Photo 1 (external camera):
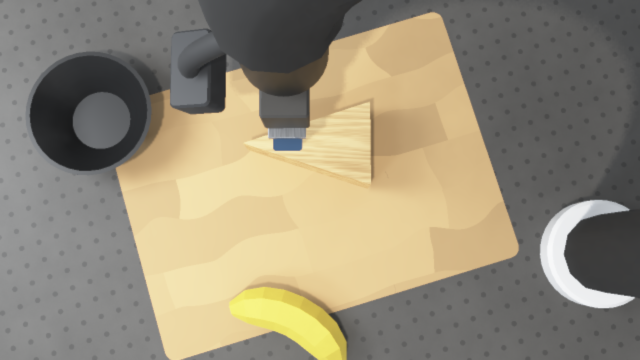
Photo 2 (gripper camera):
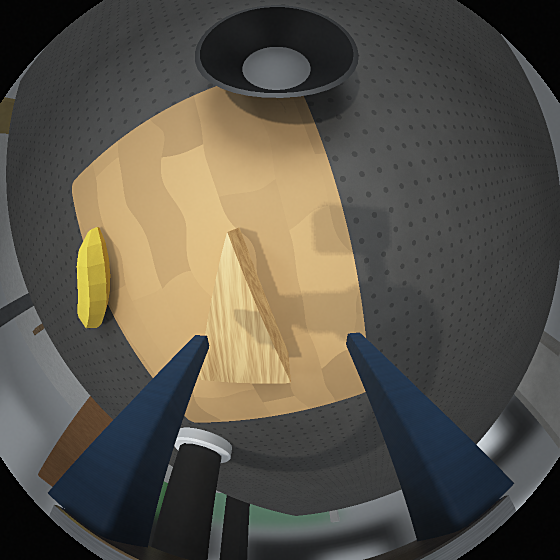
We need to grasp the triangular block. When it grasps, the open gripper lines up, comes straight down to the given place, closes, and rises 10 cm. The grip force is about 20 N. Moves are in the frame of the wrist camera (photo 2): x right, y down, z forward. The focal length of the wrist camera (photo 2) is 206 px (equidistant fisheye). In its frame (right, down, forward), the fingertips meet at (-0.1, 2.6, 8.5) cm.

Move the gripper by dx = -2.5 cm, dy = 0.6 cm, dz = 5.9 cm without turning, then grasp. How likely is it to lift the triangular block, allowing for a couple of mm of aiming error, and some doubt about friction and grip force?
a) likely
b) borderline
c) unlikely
a
